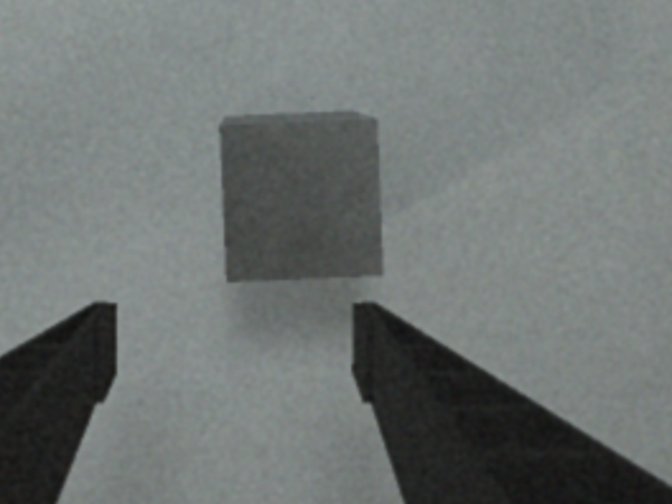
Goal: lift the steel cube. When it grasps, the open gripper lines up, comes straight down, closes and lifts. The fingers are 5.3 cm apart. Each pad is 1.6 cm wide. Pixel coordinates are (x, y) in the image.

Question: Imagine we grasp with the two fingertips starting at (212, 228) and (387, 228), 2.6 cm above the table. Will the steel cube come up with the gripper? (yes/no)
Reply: yes
